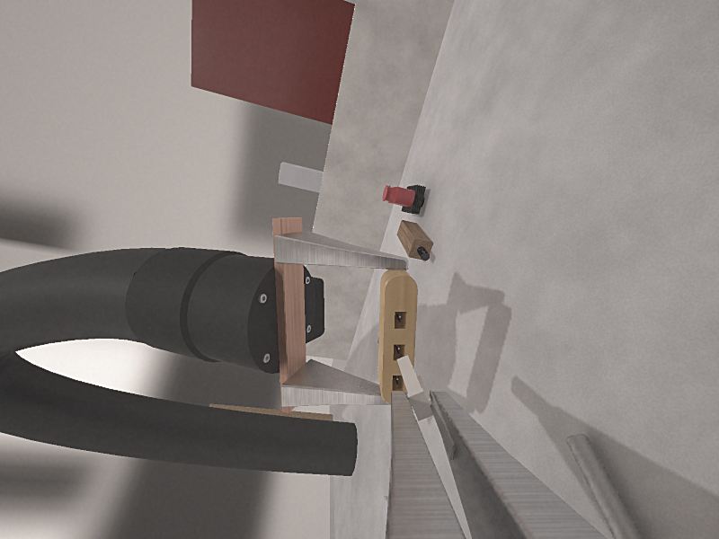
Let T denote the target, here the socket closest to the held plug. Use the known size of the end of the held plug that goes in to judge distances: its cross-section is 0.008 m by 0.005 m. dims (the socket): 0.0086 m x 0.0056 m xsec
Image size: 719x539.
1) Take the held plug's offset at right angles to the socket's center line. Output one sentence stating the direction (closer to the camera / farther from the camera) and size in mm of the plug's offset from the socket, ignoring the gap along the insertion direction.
The plug is 2.9 mm closer to the camera.
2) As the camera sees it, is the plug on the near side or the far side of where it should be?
the near side
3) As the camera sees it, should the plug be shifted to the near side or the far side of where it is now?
the far side
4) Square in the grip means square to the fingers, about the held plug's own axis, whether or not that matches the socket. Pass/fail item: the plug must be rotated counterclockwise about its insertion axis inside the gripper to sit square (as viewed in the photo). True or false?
False
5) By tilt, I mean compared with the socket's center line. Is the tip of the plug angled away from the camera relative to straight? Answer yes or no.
yes
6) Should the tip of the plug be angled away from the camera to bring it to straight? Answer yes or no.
no
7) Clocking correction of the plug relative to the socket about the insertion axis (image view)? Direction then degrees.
CW 24 deg
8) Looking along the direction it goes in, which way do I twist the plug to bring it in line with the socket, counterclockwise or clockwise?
Twist it 24° clockwise.
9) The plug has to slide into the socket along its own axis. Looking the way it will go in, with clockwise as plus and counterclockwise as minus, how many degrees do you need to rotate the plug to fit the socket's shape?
+24°
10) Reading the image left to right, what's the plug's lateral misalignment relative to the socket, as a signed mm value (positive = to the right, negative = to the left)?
+1.0 mm
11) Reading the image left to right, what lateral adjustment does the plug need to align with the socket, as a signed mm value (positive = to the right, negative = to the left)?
-1.0 mm
